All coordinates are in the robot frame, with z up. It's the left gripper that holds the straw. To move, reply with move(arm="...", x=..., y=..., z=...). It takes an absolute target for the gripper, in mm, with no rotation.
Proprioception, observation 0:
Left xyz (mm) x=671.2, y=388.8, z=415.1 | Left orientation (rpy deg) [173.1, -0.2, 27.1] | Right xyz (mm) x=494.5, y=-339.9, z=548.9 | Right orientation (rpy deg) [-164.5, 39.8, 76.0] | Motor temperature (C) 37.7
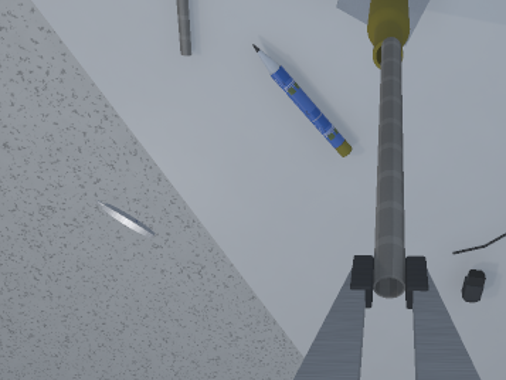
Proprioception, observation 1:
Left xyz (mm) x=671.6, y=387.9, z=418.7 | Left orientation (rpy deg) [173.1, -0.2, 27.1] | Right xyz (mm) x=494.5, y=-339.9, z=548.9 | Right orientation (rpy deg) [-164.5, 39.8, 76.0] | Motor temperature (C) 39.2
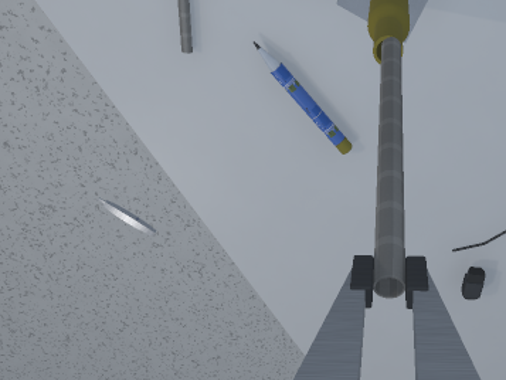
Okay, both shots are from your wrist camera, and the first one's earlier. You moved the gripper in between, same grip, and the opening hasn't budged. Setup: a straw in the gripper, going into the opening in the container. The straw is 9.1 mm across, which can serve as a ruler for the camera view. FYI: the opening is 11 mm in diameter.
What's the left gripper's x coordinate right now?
671.6
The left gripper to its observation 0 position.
move(arm="left", x=671.2, y=388.8, z=415.1)
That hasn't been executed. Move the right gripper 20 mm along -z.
move(arm="right", x=494.5, y=-339.9, z=528.9)
